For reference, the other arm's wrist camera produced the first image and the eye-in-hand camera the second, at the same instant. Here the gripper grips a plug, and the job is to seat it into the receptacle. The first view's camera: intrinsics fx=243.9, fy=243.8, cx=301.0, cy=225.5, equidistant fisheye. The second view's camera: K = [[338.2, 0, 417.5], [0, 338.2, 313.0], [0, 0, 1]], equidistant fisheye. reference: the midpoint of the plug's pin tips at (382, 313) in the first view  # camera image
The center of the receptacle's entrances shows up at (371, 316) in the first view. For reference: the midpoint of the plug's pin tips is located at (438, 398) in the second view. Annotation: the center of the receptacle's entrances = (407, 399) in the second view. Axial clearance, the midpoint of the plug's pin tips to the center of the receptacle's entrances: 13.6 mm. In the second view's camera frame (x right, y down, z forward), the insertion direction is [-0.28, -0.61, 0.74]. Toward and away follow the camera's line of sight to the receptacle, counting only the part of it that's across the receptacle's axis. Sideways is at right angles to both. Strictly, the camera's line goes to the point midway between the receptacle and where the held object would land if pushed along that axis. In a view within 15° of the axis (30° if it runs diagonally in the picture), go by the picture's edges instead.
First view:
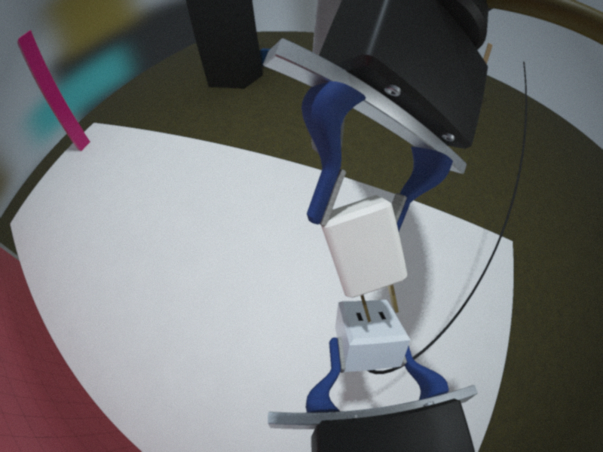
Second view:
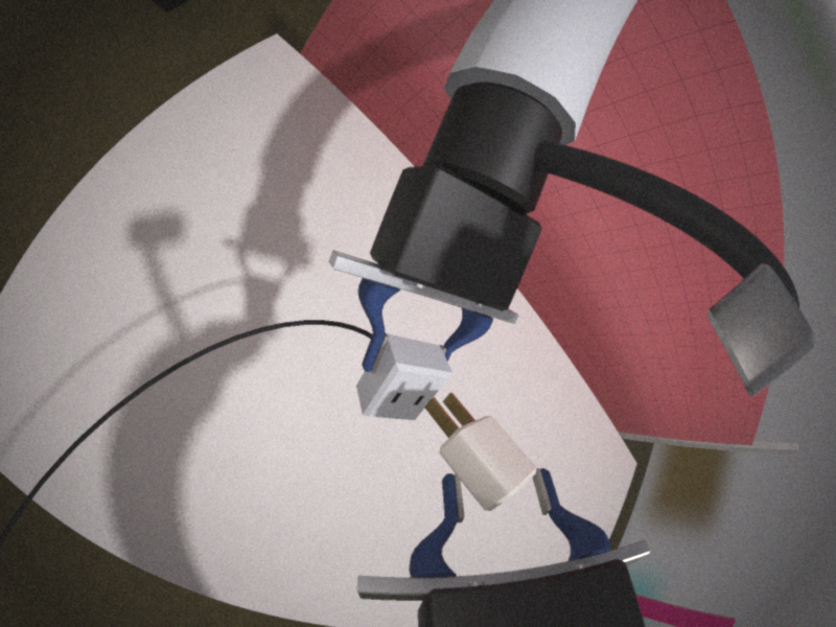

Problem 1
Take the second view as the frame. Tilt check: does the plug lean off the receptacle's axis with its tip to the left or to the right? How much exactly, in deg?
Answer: 16° left

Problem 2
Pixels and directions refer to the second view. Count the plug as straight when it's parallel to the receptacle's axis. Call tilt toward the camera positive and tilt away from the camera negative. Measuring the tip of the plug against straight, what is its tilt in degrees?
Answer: +15°

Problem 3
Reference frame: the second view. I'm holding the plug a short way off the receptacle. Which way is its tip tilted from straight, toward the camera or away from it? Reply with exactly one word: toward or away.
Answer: toward

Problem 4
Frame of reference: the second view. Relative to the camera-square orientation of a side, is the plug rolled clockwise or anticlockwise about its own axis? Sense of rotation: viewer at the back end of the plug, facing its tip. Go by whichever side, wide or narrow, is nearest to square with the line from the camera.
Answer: anticlockwise

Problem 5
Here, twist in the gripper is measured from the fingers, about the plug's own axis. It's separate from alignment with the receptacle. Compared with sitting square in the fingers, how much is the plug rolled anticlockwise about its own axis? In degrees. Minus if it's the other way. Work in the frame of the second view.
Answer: -33

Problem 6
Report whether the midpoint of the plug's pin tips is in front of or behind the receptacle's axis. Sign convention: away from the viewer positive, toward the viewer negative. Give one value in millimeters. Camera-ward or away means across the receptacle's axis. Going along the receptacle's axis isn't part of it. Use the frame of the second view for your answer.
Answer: -11.6
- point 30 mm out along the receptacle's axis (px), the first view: (380, 264)
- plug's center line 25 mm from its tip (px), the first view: (370, 266)
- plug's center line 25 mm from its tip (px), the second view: (474, 444)
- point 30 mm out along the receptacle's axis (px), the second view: (426, 452)
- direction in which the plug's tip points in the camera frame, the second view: [-0.57, -0.65, 0.51]
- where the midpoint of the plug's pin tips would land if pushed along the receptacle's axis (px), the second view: (428, 375)
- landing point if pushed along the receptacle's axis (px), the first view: (376, 336)
